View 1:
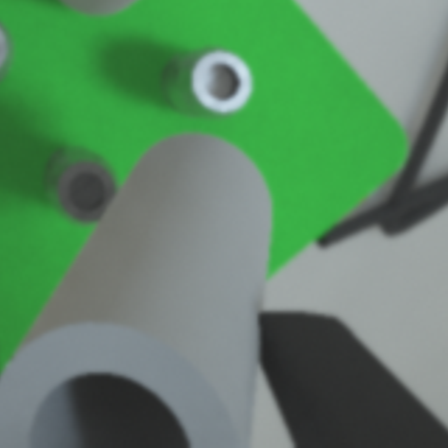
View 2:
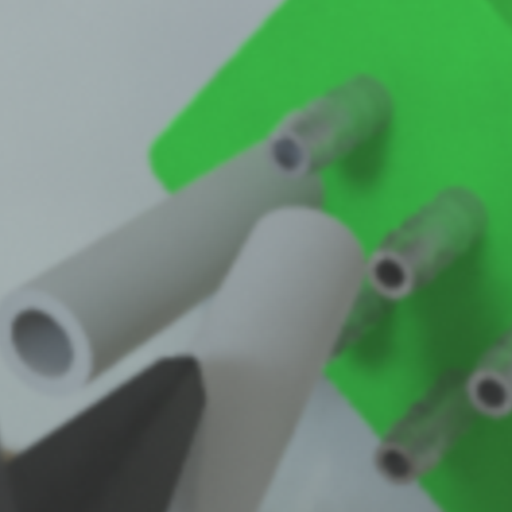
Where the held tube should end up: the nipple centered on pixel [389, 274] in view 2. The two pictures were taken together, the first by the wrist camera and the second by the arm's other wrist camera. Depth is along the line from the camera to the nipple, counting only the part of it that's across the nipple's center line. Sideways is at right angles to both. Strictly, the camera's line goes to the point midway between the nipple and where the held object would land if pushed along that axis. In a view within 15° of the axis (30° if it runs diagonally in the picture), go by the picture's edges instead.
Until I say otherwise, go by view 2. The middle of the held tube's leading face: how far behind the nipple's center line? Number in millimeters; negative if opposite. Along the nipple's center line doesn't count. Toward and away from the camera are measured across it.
-5.4
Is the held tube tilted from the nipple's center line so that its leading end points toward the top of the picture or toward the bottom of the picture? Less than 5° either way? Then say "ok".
up
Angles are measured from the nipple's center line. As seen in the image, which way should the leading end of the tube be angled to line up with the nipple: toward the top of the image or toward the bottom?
bottom
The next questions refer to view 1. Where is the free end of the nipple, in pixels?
(86, 191)
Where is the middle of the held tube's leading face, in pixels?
(198, 205)
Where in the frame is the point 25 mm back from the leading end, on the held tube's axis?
(169, 287)
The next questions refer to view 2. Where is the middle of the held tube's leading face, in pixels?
(308, 254)
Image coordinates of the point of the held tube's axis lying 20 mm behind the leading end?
(250, 369)
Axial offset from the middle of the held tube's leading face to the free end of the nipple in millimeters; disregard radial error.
17.0 mm
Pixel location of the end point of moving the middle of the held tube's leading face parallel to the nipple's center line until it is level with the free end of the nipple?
(378, 202)
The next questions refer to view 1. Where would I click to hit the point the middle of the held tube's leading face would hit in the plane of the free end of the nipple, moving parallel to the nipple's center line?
(173, 191)
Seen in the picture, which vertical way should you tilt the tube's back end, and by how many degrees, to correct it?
Up, 9°
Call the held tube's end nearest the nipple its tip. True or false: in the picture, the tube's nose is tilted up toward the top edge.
True
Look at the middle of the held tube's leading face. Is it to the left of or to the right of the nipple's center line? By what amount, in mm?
9.4 mm right
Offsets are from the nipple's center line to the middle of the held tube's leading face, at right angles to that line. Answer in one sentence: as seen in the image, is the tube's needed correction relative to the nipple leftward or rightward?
Its needed correction is leftward.
